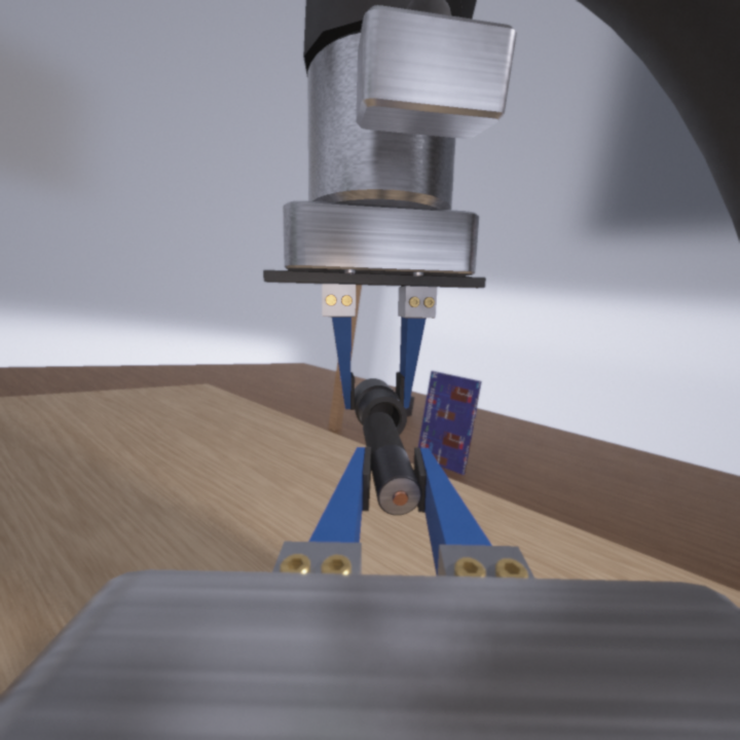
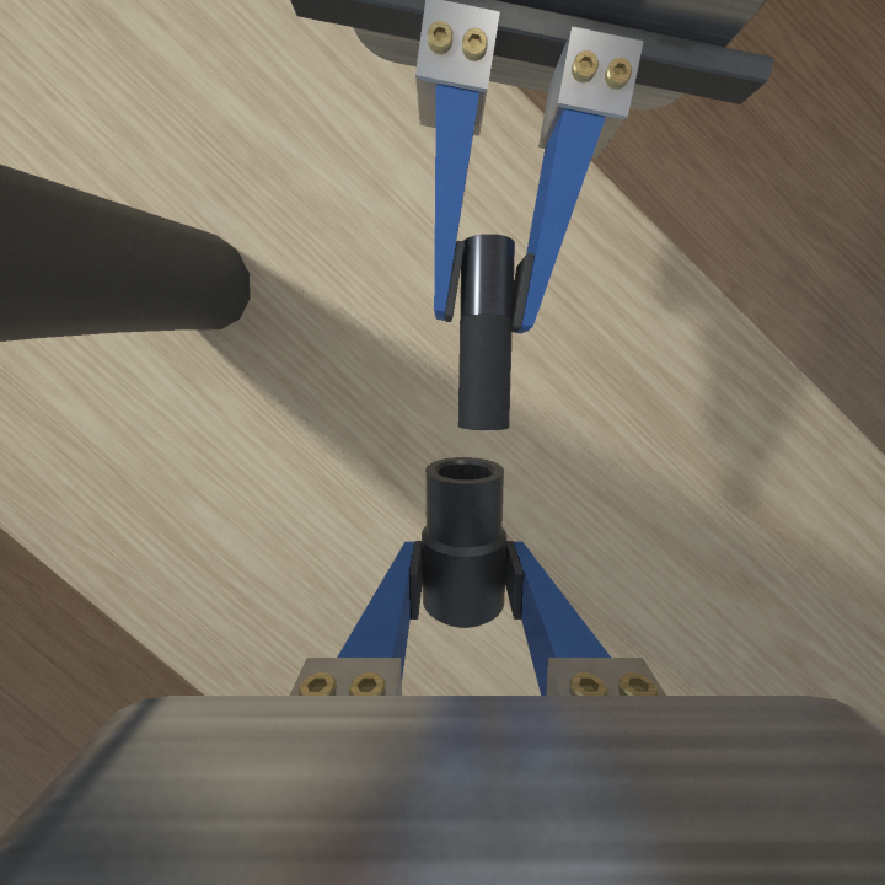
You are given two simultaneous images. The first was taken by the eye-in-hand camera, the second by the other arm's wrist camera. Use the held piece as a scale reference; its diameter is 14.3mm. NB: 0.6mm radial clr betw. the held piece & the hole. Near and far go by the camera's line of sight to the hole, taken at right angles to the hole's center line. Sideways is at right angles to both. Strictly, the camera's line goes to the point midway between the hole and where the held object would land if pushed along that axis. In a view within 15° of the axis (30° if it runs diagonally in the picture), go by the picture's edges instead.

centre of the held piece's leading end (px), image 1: (378, 426)
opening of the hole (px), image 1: (384, 419)
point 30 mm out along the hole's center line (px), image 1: (397, 440)
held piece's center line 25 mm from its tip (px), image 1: (387, 455)
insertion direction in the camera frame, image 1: [-0.14, -0.12, 0.98]
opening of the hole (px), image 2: (464, 469)
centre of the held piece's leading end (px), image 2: (483, 428)
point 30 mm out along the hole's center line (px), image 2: (465, 364)
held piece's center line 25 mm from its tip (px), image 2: (485, 337)
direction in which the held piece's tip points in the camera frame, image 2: [-0.02, 0.99, 0.11]
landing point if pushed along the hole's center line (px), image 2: (482, 469)
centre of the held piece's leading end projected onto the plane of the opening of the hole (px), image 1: (374, 418)

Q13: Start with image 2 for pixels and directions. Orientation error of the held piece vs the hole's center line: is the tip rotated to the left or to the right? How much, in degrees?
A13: 0°

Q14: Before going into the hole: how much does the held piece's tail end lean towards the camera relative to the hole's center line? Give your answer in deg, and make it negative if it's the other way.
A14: -8
